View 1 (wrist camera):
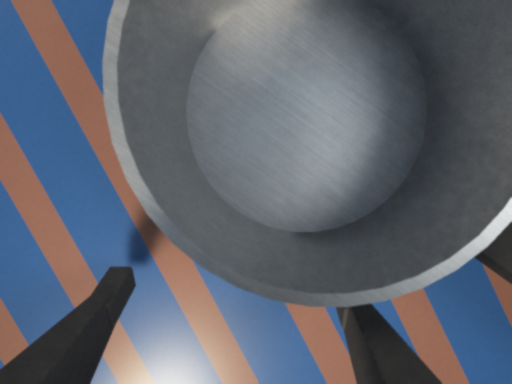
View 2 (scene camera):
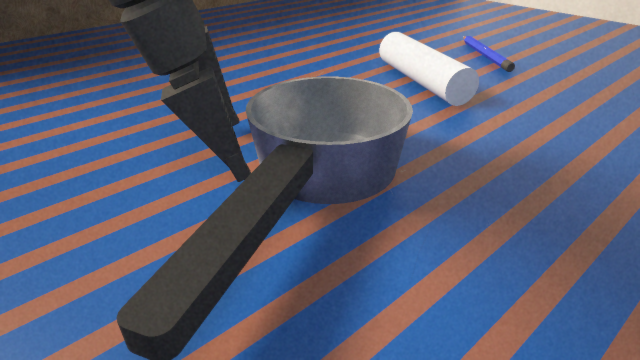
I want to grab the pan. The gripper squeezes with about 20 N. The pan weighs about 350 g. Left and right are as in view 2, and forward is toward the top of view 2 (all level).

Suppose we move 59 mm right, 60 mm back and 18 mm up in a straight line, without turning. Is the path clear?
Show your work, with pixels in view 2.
Path of the gripper's tip: (238, 147) to (317, 169)
Height above the table: 8 mm to 26 mm
After 33 mm, a finger hits the pan at (275, 171).
Answer: No
